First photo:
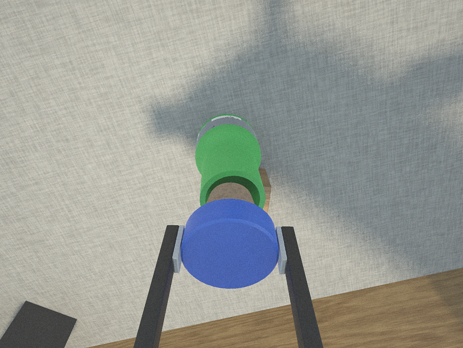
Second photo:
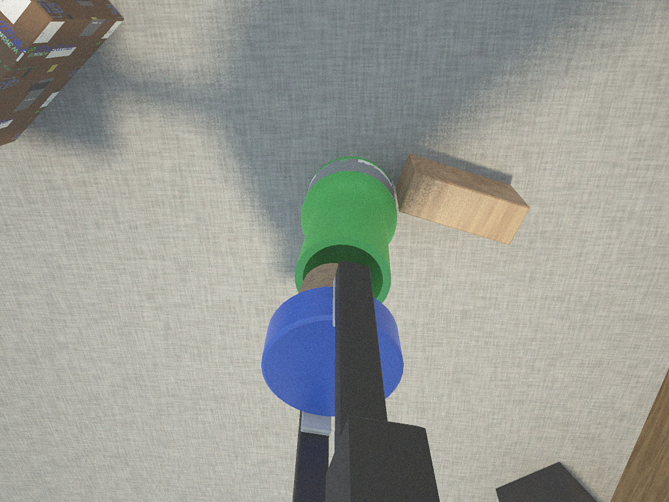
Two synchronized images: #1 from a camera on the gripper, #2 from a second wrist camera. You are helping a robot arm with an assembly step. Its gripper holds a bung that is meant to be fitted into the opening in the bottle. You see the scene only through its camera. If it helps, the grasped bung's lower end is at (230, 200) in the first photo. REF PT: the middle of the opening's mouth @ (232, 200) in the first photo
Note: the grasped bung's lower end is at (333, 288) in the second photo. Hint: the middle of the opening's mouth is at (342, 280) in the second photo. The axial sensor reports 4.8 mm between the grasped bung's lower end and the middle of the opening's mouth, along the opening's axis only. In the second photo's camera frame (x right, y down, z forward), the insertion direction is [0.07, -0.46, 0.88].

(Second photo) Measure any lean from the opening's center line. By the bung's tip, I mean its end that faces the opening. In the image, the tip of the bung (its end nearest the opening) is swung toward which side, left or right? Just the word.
left

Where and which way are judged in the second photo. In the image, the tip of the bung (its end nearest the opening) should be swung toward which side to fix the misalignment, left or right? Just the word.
right

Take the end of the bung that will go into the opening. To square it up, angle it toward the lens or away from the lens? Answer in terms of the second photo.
Away from the lens
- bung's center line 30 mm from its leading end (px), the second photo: (332, 348)

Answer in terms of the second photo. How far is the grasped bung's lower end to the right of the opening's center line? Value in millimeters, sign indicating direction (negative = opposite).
-3.0

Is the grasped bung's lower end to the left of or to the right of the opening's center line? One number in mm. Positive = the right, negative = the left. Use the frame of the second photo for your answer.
-3.0
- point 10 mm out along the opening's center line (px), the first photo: (233, 210)
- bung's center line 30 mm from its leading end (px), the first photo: (229, 241)
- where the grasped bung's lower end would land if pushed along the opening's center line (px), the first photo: (229, 195)
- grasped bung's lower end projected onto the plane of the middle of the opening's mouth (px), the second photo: (334, 281)
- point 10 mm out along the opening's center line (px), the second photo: (341, 295)
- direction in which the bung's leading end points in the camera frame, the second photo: [0.00, -0.53, 0.85]

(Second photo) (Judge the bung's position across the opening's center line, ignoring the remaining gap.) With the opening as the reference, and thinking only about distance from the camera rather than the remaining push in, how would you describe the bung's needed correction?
Closer to the camera

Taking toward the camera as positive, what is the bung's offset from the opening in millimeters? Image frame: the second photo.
-1.2 mm
